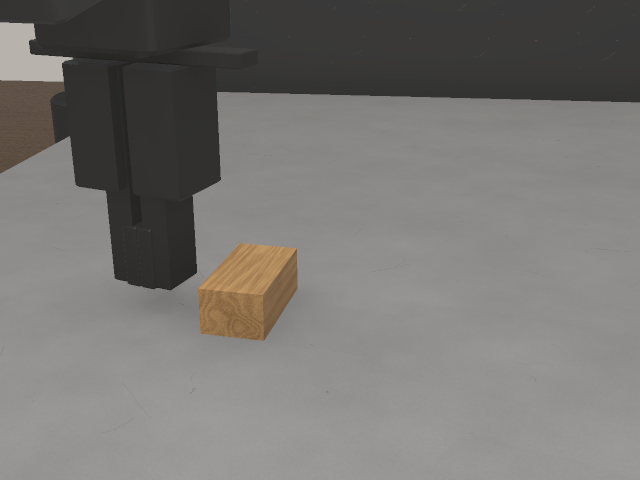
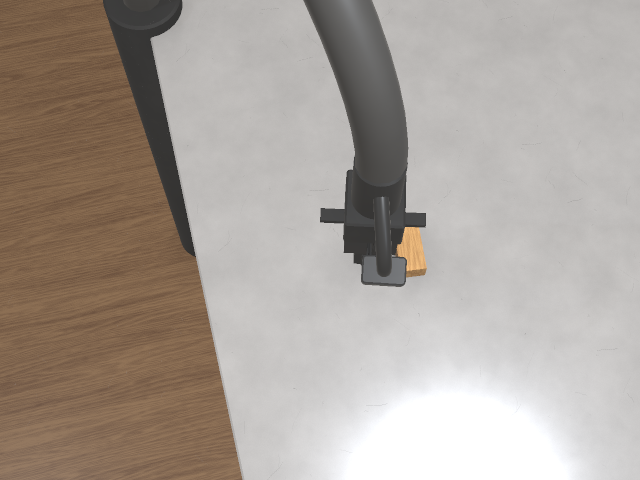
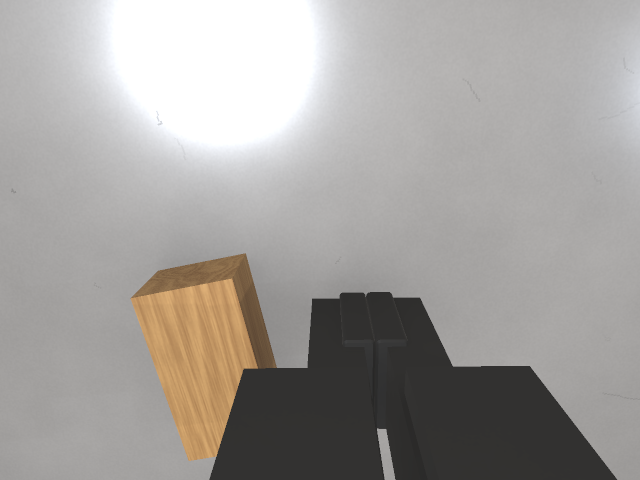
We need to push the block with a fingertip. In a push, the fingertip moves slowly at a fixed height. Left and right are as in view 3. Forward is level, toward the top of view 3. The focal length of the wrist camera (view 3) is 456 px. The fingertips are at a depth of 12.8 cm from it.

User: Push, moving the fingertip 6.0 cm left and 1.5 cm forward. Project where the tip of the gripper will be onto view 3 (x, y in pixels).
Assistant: (146, 280)

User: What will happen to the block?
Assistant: It slides, and turns counterclockwise by about 55° (seen from above).

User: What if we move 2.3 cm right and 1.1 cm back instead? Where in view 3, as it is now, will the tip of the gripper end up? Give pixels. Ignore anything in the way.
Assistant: (445, 363)

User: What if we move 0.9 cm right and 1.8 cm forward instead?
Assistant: (399, 270)

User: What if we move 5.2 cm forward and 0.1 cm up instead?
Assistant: (372, 140)

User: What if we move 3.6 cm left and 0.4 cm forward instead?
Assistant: (237, 317)

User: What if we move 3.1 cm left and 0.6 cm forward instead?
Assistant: (254, 309)

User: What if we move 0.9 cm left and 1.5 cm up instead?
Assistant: (334, 357)
